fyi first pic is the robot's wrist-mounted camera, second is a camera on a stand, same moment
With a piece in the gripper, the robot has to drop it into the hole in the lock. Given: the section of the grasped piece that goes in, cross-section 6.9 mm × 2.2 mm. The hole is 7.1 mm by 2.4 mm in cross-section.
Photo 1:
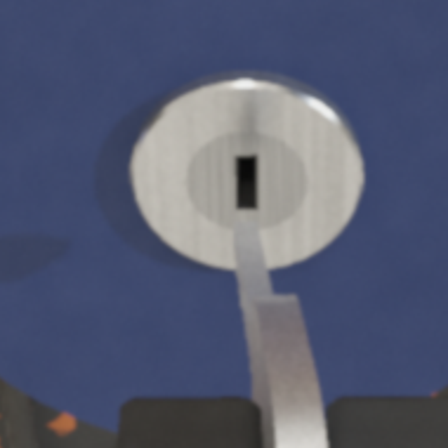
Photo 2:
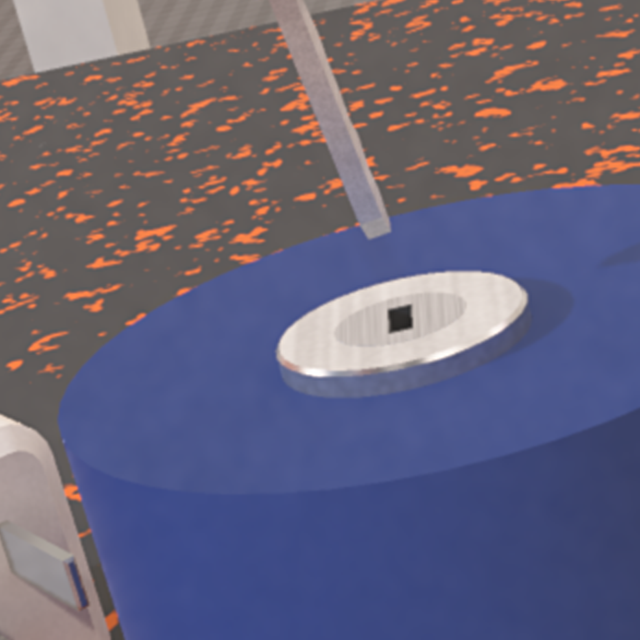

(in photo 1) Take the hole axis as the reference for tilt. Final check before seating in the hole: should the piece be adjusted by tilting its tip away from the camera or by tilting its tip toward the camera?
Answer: It should be adjusted by tilting its tip 12° toward the camera.

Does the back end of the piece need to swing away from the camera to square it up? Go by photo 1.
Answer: Yes

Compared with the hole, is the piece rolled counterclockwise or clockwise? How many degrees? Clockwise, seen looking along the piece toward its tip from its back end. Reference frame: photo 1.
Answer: 0°

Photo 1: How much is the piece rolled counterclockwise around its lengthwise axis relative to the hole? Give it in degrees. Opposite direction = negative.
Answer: 0

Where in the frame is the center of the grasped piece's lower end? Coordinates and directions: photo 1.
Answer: (244, 239)

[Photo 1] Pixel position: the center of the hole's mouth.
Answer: (246, 182)

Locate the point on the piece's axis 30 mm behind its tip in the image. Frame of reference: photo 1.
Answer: (275, 407)

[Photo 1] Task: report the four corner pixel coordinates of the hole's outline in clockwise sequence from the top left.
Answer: (234, 154), (257, 154), (258, 209), (236, 209)

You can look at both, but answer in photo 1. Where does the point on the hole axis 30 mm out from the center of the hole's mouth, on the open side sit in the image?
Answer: (238, 385)

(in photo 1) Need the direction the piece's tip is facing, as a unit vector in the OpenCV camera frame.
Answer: [-0.11, -0.36, 0.93]

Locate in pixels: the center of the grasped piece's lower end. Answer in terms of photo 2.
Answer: (379, 230)

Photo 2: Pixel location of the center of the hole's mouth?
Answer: (400, 319)

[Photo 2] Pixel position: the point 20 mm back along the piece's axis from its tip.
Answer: (304, 43)

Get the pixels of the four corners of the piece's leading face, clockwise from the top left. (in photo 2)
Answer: (367, 228), (389, 221), (391, 231), (368, 239)

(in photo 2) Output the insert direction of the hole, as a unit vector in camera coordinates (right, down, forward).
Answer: [0.21, 0.89, 0.40]

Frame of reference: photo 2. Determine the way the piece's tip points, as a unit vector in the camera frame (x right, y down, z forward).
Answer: [0.30, 0.77, 0.57]

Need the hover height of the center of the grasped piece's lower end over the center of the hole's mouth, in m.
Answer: 0.0088 m

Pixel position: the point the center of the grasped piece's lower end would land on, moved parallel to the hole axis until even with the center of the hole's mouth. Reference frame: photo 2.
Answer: (400, 316)

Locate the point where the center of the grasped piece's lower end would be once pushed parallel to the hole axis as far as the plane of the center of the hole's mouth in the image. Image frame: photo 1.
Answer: (246, 187)

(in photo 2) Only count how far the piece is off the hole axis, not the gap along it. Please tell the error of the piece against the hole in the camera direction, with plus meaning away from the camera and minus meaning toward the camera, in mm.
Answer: +0.7 mm

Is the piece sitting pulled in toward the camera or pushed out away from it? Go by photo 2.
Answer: Pushed out away from the camera, 0.7 mm.
